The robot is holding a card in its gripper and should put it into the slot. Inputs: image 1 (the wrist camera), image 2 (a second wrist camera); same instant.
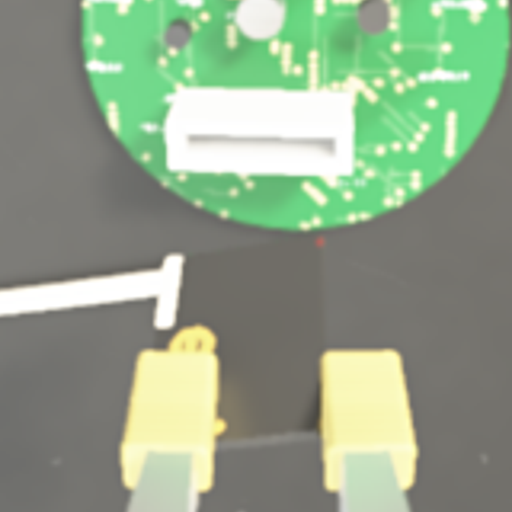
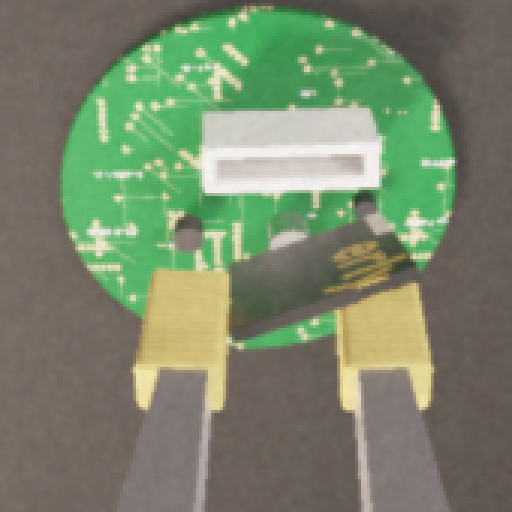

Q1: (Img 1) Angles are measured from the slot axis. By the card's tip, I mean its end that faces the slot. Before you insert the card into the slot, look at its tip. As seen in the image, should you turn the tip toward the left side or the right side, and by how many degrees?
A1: The right side, 4 degrees

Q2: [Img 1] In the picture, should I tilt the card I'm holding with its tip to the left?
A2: No

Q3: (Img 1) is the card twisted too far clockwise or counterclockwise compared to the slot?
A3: counterclockwise

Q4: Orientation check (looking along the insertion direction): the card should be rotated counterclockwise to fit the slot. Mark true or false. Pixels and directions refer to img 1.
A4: False

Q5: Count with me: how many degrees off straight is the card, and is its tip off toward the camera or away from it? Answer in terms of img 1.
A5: 20 degrees, toward the camera.

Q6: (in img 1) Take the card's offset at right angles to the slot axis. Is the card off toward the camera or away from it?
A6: away

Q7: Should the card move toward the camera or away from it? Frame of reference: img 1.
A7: toward

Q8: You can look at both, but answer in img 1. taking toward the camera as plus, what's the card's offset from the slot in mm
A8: -3 mm

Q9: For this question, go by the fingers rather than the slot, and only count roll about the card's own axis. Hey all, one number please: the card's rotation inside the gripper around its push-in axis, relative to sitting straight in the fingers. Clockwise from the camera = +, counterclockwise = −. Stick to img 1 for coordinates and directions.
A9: -19°

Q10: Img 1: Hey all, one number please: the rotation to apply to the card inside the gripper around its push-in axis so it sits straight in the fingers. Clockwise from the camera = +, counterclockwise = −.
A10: 19°
